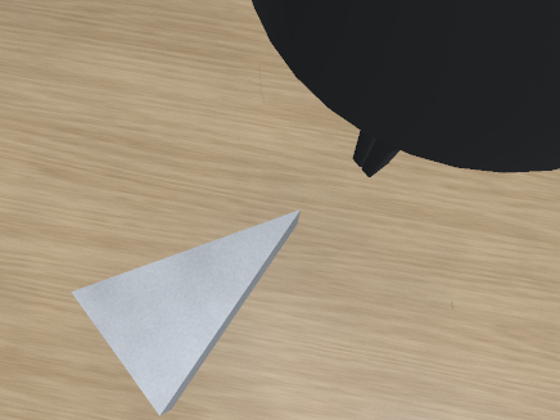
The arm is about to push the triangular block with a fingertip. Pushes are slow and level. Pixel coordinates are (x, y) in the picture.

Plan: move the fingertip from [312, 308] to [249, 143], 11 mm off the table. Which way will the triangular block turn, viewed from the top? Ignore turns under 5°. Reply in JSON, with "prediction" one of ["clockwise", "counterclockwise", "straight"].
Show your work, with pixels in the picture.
In the picture, it goes mostly up.
The center of mass is at [183, 305].
The push's line passes right of the center of mass.
Pushing up, right of the center of mass, turns it counterclockwise.
Answer: {"prediction": "counterclockwise"}
